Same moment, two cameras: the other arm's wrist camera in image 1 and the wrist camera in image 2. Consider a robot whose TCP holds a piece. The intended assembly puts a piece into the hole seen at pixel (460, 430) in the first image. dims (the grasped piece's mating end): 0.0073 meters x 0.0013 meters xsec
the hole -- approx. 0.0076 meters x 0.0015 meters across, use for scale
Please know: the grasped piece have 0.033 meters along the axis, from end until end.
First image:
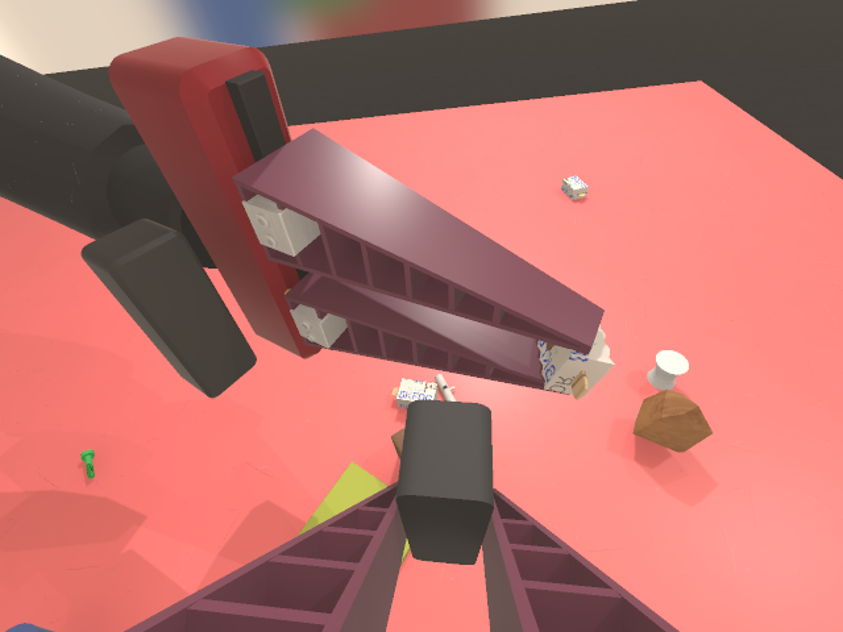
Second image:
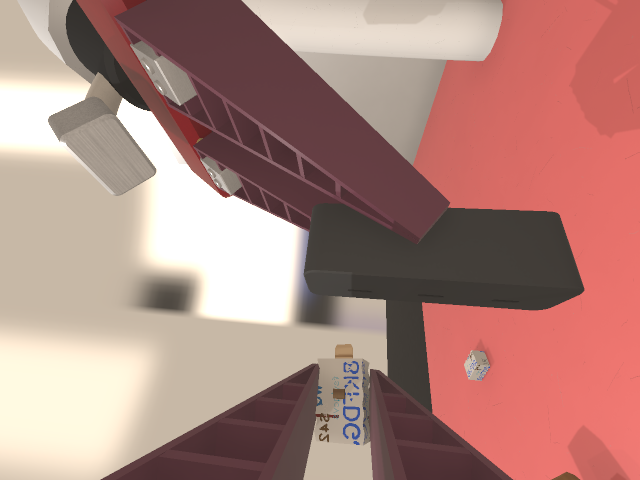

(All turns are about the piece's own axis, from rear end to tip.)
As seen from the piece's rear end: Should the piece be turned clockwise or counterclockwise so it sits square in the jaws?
Clockwise
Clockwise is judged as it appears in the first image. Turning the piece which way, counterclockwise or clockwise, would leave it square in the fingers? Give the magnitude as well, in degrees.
Counterclockwise, 14°
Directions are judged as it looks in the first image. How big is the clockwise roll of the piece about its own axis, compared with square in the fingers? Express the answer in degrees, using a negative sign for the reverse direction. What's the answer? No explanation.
14
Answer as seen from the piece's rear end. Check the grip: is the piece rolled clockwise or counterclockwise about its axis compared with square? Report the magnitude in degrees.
Counterclockwise, 14°
